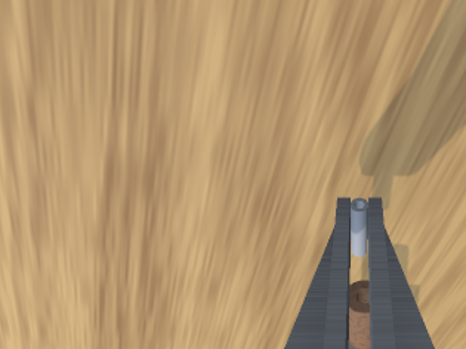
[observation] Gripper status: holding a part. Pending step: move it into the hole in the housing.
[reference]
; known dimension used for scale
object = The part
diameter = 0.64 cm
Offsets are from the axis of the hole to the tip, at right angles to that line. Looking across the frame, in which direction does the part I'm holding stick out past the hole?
To the left.

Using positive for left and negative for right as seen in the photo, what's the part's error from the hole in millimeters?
+2 mm

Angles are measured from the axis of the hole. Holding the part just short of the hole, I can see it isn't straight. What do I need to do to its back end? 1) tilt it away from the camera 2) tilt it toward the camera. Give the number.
1

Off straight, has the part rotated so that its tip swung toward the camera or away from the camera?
Away from the camera

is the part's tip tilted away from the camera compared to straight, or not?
yes

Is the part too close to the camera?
No.

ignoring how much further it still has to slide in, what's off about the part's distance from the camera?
it's too far
